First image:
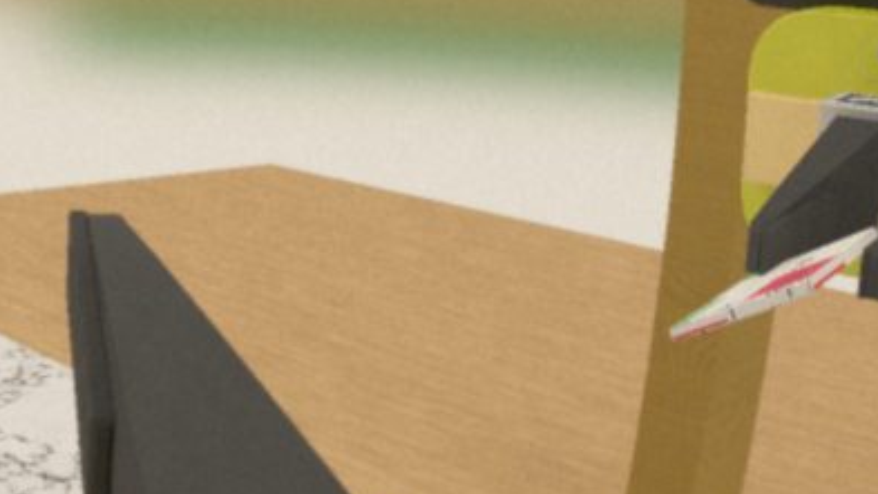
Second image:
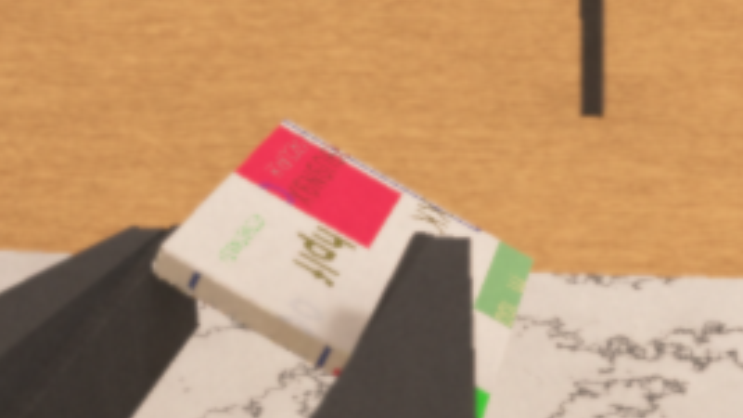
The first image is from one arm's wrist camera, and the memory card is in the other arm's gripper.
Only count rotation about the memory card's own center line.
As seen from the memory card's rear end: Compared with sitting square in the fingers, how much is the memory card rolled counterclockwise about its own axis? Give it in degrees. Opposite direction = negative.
-30
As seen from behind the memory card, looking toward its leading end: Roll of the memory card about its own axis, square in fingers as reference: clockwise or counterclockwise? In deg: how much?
30 deg clockwise
